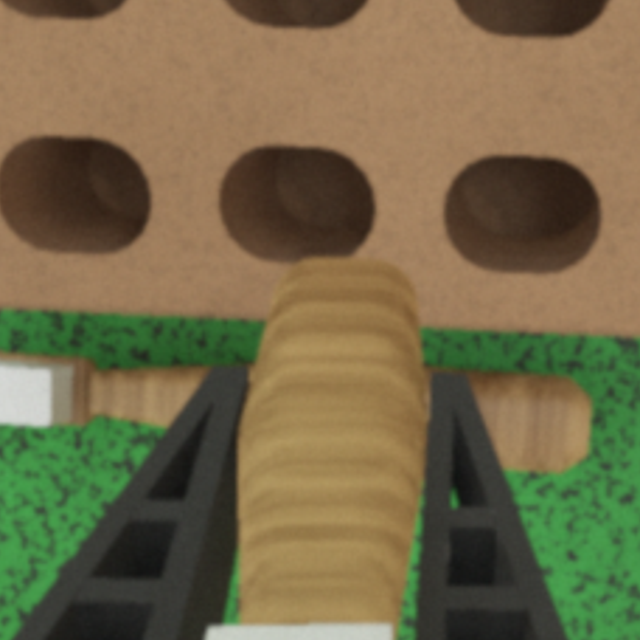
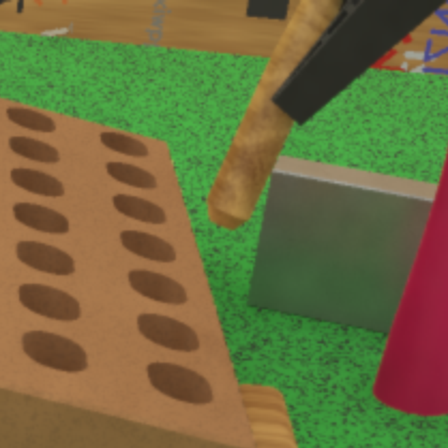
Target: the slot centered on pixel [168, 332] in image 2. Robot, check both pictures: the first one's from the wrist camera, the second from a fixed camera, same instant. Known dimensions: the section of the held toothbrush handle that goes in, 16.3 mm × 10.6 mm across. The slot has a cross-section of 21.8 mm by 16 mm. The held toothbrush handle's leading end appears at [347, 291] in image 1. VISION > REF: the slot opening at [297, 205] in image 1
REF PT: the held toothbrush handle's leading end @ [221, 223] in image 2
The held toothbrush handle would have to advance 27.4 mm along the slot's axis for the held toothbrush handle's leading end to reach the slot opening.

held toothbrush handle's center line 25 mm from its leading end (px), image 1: [340, 371]
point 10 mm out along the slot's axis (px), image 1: [281, 215]
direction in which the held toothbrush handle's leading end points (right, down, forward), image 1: [-0.10, -0.40, 0.91]
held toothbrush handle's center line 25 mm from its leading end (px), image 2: [263, 131]
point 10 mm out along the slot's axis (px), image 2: [180, 296]
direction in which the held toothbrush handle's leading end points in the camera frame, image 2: [-0.37, 0.88, 0.31]
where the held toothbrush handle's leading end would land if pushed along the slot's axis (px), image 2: [186, 320]
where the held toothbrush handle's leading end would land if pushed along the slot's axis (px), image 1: [380, 253]
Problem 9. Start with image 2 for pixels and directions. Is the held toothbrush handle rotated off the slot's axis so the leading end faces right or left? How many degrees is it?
4.9° left
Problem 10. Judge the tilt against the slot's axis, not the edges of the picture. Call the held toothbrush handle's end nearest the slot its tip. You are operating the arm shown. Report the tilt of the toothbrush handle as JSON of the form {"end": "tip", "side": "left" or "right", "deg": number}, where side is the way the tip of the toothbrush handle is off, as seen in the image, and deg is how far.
{"end": "tip", "side": "left", "deg": 4.9}
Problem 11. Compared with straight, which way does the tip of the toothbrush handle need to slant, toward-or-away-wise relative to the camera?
Away from the camera
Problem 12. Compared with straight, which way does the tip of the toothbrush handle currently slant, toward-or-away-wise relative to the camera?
Toward the camera
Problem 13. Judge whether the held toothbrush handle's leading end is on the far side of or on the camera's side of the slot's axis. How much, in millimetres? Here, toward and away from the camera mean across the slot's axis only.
13 mm to the far side
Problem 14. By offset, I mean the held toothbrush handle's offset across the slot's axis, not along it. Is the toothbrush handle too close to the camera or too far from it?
Too far
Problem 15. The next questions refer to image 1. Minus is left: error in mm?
11 mm
